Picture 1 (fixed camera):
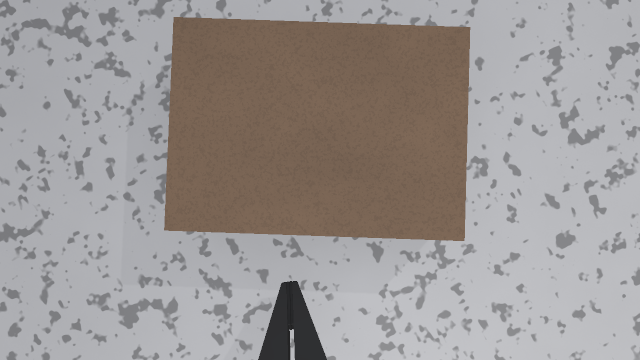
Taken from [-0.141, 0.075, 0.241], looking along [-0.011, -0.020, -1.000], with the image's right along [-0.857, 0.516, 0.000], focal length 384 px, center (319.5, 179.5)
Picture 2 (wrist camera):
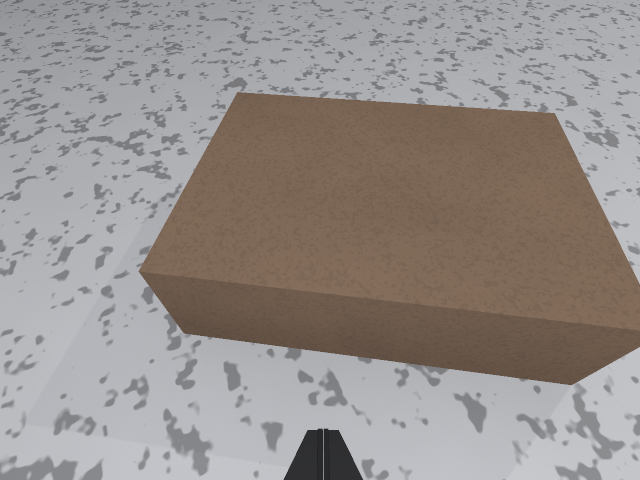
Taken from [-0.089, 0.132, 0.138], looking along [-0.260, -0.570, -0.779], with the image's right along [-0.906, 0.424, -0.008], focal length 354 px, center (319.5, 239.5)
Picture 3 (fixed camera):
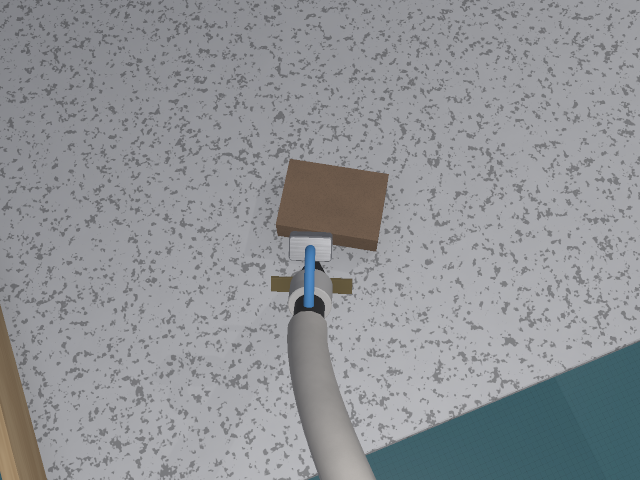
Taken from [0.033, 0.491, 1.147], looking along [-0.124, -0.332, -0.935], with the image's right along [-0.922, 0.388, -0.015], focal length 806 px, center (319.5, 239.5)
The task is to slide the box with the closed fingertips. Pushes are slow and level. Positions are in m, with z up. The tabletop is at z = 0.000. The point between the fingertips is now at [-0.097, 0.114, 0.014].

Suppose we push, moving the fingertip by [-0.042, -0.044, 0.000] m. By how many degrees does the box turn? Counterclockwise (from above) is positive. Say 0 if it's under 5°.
0

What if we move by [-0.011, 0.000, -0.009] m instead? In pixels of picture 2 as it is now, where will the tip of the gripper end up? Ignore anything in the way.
[352, 428]
